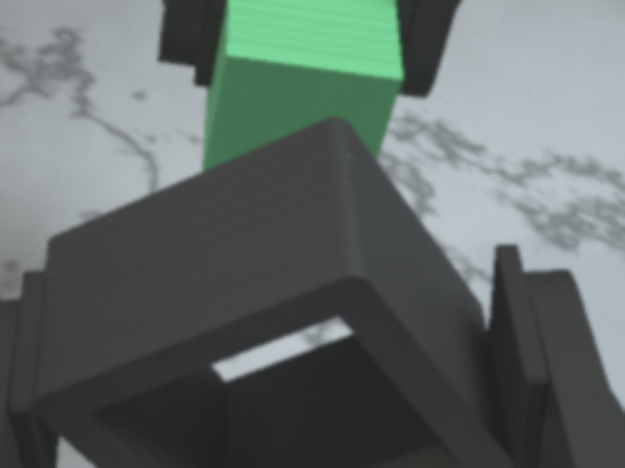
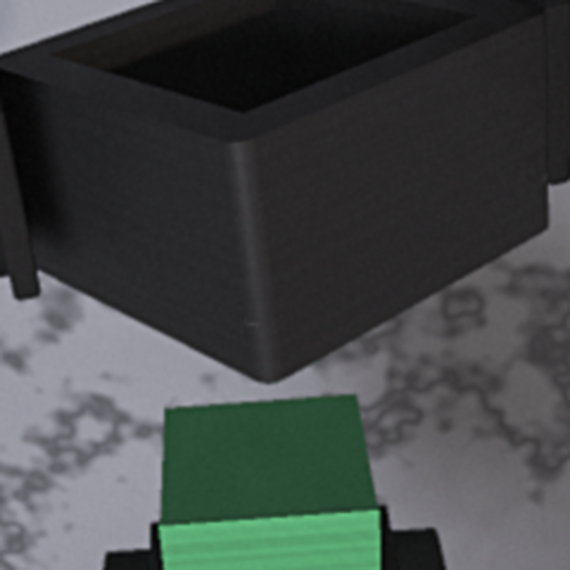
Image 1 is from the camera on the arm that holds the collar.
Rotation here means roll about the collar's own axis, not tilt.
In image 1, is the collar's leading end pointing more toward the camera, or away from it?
away
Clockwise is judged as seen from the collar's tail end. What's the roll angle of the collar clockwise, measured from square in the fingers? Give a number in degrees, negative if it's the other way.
-27
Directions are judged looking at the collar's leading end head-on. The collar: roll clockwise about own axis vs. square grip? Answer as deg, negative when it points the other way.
27
